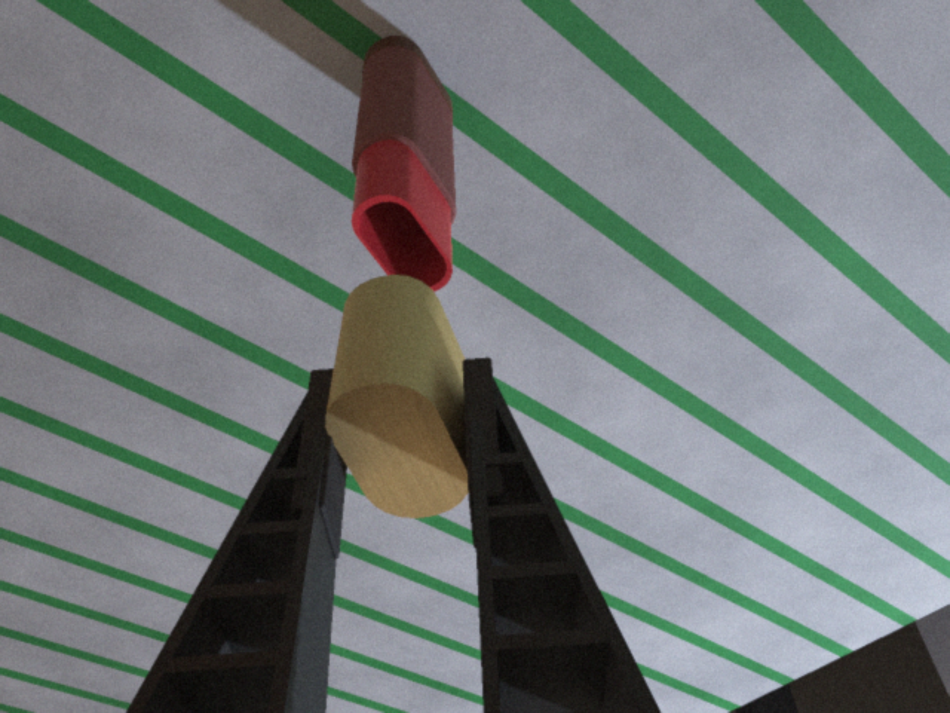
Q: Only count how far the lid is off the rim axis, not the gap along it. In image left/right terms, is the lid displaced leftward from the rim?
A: No
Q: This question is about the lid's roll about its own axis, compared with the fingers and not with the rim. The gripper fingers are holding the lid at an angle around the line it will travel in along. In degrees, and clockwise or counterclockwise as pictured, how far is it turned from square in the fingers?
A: 15 degrees, counterclockwise
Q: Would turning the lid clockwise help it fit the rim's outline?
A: No.
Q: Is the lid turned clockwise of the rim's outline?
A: Yes.
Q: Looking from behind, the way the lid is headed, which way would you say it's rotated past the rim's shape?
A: Clockwise.
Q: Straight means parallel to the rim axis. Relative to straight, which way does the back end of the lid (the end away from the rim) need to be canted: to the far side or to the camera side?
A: Far side
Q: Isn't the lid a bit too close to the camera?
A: No
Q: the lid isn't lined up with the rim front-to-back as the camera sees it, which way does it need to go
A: forward, toward the camera
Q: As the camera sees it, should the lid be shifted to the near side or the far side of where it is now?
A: the near side
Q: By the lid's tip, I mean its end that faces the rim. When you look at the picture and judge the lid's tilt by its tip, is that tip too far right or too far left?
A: The tip is too far right.
